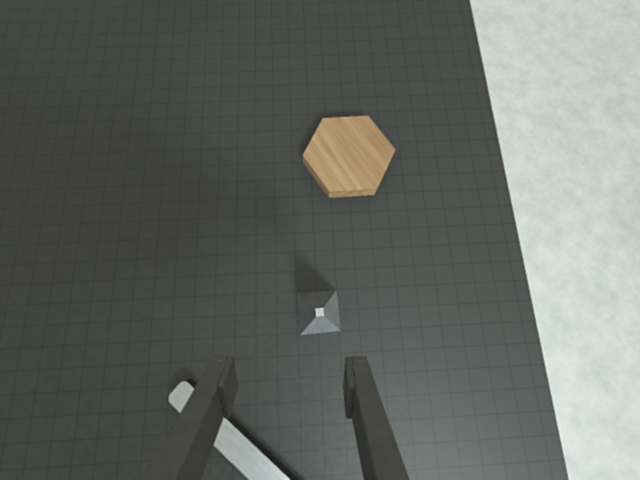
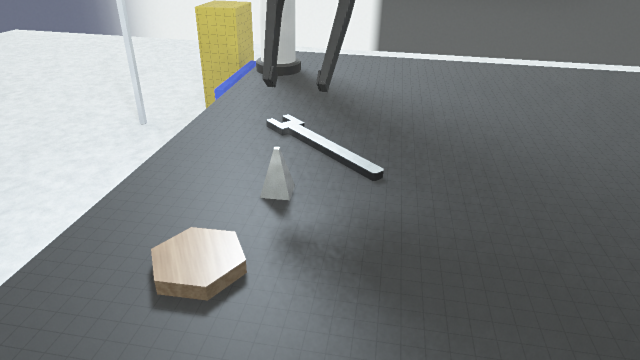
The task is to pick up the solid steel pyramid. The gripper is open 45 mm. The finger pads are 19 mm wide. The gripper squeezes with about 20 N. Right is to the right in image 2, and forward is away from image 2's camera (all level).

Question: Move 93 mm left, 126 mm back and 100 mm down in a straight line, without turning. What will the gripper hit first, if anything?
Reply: The hexagonal block
